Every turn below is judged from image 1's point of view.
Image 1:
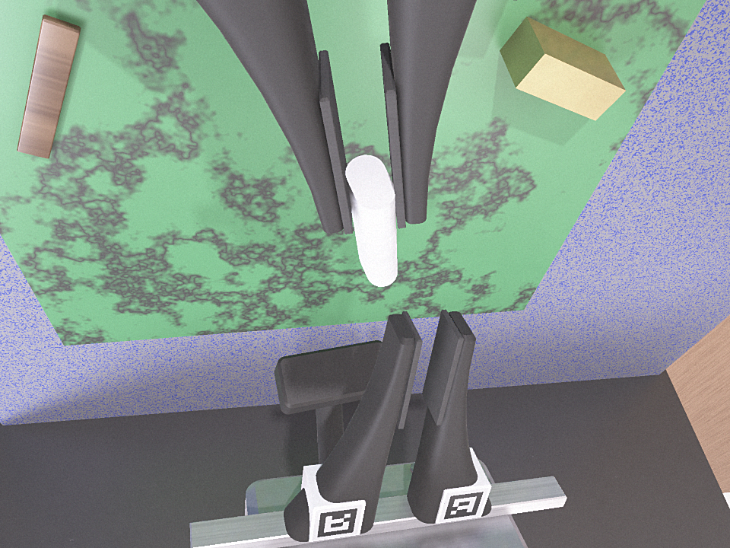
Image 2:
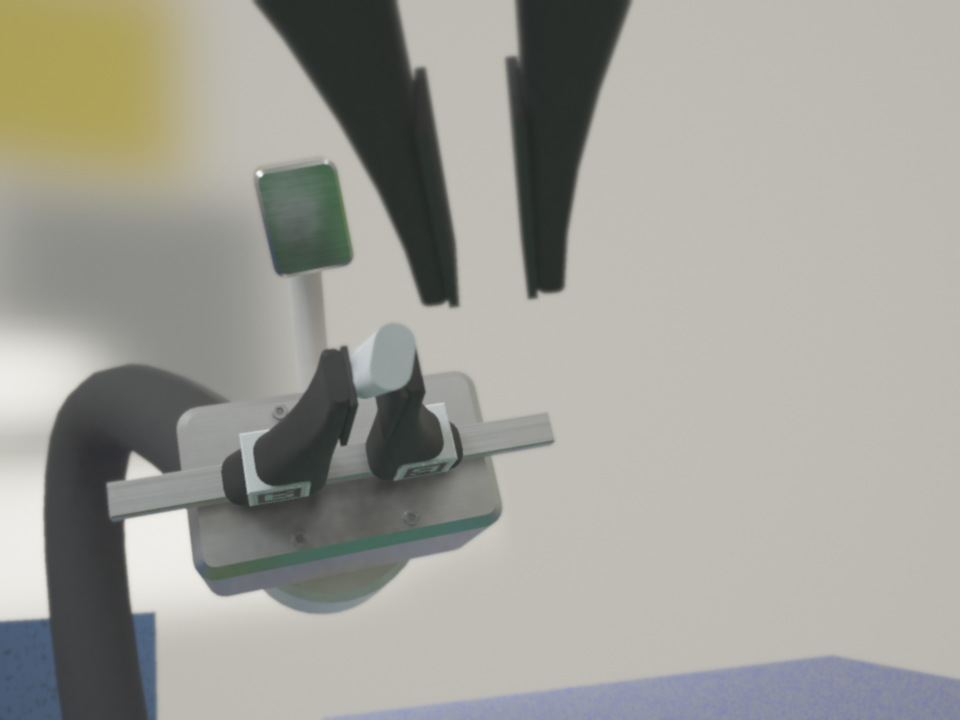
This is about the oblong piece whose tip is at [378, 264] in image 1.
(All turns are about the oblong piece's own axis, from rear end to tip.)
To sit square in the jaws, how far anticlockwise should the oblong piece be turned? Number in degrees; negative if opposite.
-18

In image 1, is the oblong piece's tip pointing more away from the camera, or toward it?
Away
